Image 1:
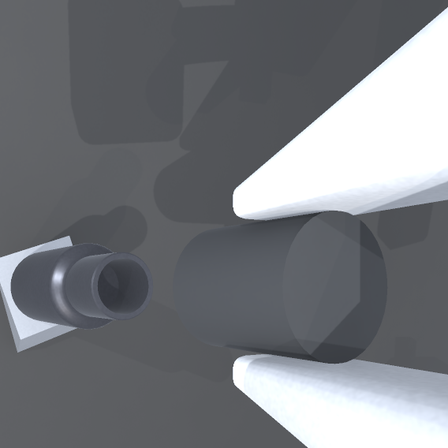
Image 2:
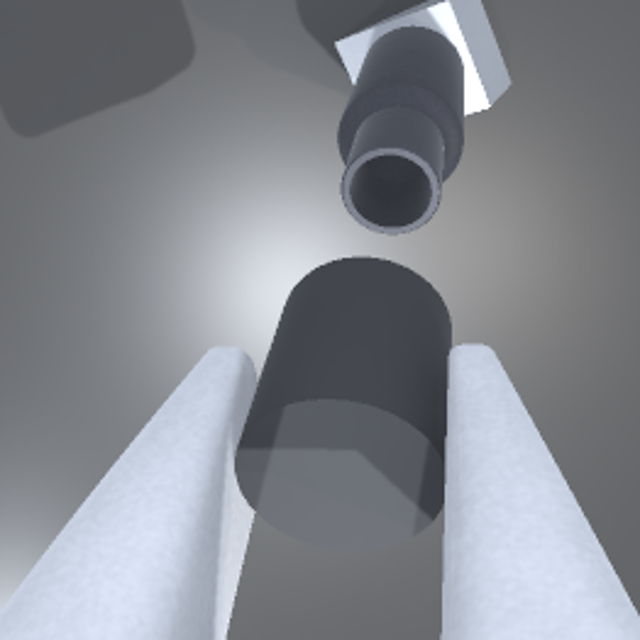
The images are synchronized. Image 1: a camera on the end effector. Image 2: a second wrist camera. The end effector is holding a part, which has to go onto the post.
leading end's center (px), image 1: [221, 287]
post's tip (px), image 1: [123, 286]
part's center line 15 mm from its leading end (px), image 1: [279, 287]
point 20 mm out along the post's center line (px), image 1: [163, 286]
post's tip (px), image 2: [390, 192]
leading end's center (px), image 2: [366, 330]
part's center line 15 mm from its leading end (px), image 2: [352, 406]
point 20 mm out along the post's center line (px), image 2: [379, 252]
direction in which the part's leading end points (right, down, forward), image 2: [0.01, -0.61, 0.80]
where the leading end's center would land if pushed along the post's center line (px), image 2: [391, 188]
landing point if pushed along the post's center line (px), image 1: [126, 287]
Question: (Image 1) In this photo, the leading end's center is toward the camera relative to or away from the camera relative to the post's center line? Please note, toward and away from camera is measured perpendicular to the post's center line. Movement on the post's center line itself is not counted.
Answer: away
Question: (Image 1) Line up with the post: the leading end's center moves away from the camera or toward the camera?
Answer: toward
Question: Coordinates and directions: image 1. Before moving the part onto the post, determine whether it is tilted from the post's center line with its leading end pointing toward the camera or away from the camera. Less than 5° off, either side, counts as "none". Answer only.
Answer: none
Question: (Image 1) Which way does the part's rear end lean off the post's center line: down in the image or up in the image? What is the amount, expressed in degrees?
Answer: 0°
